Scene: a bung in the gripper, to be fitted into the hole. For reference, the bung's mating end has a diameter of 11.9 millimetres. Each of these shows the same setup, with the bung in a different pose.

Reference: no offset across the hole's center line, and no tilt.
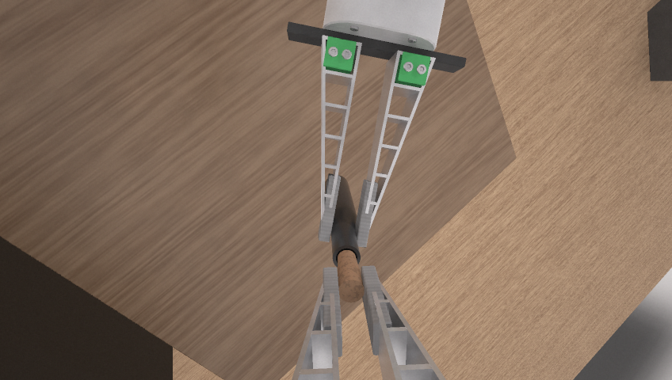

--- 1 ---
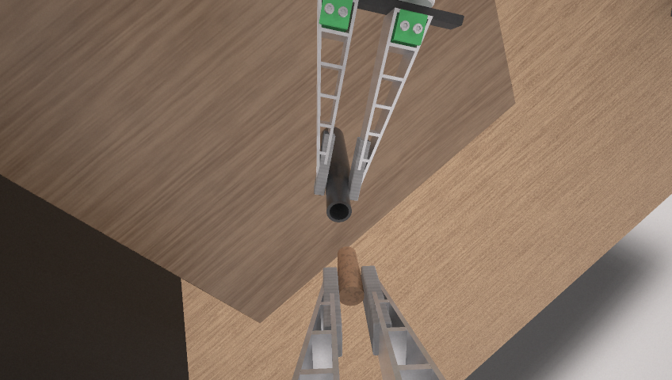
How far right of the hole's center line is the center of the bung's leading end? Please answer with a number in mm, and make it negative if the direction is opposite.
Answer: 1.9
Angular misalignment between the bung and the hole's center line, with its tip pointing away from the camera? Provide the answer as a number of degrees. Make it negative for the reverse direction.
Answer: 0
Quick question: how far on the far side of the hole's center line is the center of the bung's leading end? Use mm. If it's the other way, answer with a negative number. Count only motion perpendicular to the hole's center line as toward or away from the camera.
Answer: 9.9

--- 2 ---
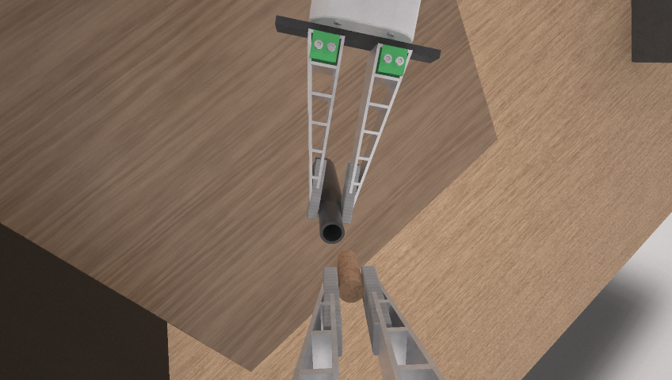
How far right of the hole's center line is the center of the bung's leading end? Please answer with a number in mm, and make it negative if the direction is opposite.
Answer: 6.2
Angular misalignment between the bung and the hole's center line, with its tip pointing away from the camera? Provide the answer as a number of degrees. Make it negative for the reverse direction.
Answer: 3
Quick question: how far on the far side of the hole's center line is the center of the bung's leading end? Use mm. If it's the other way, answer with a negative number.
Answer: 3.4

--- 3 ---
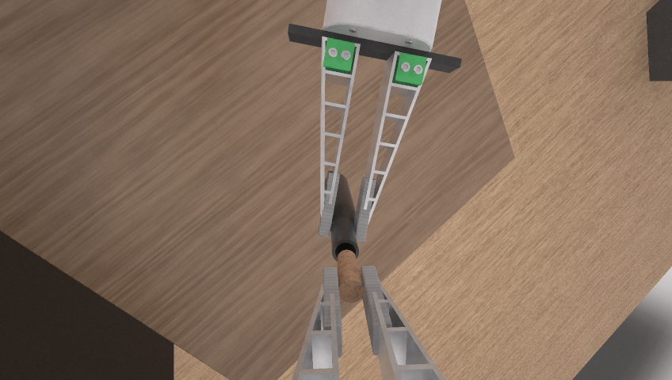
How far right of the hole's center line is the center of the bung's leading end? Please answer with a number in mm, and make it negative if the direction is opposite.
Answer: 0.1
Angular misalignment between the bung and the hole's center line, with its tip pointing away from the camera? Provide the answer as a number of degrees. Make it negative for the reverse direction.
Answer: 0
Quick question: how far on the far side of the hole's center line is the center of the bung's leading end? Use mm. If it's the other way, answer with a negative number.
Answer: 0.1

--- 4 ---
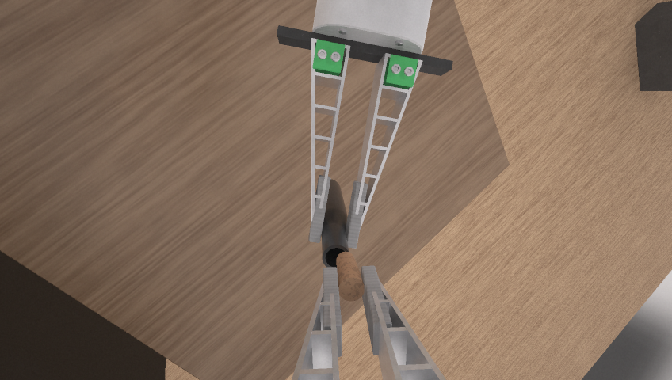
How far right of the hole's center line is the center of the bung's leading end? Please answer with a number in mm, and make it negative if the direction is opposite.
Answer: 5.1
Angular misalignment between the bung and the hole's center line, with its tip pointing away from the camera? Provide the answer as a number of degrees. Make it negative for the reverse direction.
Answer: 2
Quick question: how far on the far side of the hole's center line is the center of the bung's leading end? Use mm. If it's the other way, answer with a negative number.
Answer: 2.0

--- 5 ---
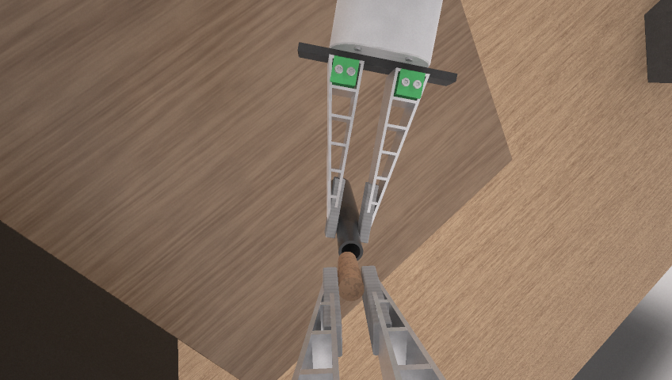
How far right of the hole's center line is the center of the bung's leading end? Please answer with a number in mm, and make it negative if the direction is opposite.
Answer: -3.0
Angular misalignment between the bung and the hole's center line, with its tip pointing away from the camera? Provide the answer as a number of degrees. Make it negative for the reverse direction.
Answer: 4
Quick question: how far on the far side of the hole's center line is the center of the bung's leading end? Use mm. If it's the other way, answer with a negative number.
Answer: -7.6

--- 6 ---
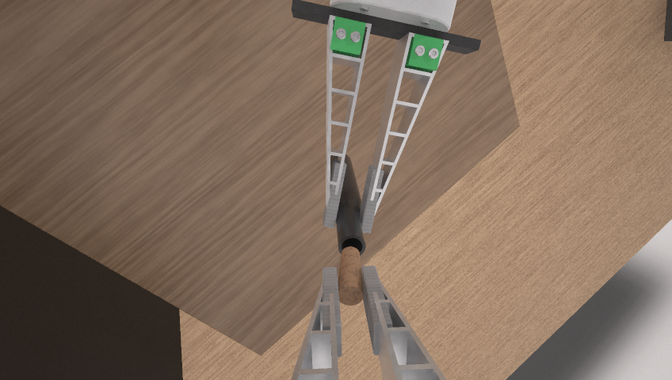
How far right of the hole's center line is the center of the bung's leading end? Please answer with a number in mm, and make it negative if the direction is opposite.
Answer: -1.4
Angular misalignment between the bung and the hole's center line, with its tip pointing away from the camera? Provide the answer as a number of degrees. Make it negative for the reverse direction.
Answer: -2
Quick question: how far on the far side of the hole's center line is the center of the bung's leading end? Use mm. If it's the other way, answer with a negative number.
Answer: 0.6

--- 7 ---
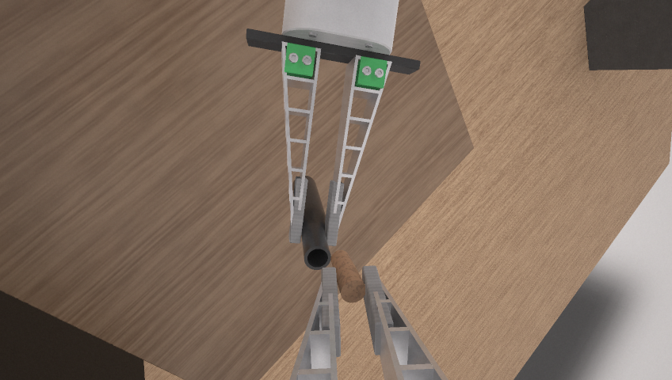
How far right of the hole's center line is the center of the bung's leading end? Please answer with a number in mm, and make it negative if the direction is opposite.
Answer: 12.4
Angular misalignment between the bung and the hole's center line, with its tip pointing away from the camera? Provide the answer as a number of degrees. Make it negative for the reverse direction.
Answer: -1
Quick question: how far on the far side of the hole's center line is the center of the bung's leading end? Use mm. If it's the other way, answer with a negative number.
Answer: -1.0
